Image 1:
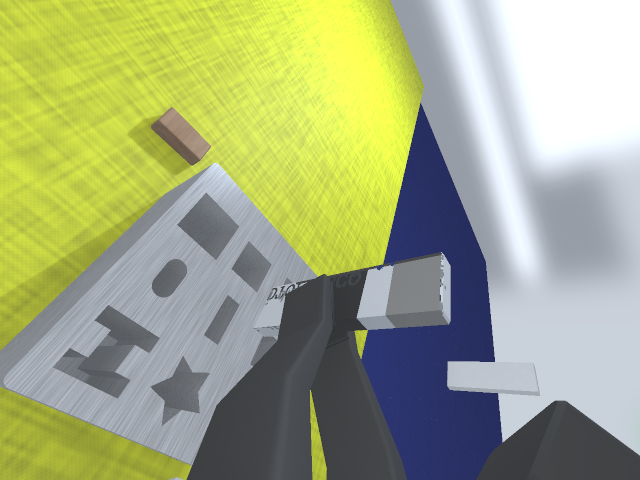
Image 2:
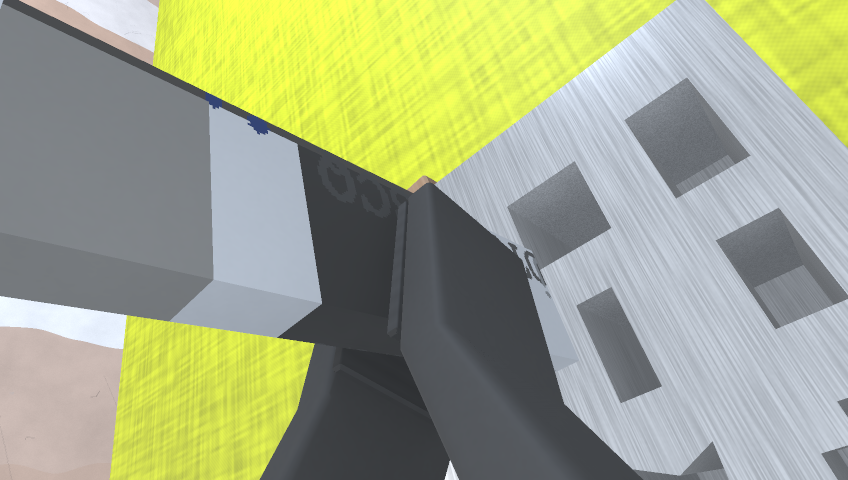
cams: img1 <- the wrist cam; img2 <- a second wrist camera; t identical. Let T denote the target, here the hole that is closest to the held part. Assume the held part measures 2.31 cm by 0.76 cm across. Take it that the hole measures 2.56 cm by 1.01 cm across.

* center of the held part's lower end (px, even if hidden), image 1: (268, 311)
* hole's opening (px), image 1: (222, 318)
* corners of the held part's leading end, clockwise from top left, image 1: (272, 289), (280, 296), (263, 334), (254, 327)
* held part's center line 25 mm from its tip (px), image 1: (306, 305)
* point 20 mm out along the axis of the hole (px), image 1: (246, 316)
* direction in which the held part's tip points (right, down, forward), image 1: [-0.77, 0.24, 0.59]
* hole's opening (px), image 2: (615, 342)
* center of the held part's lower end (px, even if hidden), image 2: (539, 312)
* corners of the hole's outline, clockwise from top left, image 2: (576, 305), (611, 286), (662, 386), (620, 403)
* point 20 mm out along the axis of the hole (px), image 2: (580, 329)
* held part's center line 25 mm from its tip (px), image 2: (458, 285)
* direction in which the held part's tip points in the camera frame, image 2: [0.66, 0.27, 0.70]
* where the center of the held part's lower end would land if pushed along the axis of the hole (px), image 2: (611, 339)
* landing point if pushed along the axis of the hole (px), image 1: (223, 316)
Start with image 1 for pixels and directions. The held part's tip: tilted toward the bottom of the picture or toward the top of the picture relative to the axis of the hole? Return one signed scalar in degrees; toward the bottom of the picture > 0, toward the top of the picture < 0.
1
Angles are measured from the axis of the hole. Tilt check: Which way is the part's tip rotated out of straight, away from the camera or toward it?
The tip is rotated 2° away from the camera.
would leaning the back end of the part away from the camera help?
yes
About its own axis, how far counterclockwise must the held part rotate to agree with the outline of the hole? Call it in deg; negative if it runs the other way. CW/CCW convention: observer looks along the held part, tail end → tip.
0
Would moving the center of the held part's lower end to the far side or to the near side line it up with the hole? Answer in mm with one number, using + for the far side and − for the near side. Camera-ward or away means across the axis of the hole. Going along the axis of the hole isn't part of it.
0
